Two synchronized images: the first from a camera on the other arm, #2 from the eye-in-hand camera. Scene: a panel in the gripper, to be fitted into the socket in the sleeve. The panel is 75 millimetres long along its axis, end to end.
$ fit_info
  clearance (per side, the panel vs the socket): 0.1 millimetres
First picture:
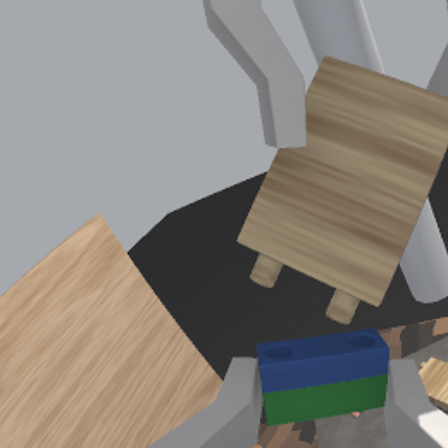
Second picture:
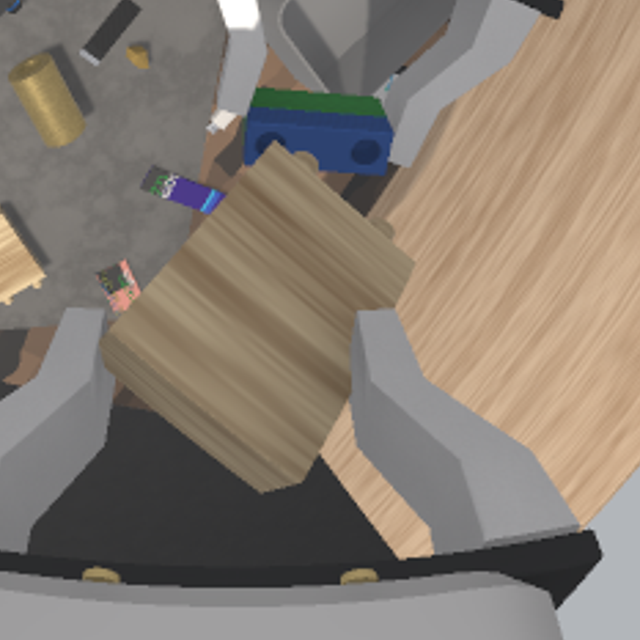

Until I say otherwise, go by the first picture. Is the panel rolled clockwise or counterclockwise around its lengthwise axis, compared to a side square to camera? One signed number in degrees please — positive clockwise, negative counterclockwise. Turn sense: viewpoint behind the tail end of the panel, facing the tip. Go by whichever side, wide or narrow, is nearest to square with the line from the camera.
11.3
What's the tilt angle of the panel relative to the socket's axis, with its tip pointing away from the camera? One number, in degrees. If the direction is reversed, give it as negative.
-16.3
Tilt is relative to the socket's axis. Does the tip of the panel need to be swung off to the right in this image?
Yes.
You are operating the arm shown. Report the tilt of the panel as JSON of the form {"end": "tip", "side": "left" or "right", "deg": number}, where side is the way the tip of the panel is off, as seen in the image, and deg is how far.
{"end": "tip", "side": "left", "deg": 26.6}
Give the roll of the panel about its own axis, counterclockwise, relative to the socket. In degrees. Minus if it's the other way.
-27.2
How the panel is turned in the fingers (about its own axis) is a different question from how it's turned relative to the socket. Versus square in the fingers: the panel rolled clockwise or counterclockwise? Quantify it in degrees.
29.4 degrees clockwise
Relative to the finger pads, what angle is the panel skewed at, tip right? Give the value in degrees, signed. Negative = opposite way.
-29.7
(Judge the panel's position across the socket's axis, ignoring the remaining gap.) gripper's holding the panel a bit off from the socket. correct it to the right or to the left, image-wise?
to the right
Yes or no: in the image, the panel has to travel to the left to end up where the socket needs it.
No
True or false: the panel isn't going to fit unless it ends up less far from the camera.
True
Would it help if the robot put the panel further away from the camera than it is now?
No
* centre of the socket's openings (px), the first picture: (321, 345)
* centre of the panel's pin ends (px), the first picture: (297, 301)
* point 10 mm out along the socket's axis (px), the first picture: (320, 317)
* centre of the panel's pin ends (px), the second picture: (344, 195)
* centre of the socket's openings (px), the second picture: (319, 150)
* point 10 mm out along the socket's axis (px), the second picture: (323, 169)
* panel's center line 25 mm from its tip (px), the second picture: (303, 257)
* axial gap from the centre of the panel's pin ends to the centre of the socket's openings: 14 mm
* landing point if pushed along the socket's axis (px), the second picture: (337, 168)
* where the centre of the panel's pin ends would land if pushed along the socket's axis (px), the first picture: (300, 340)
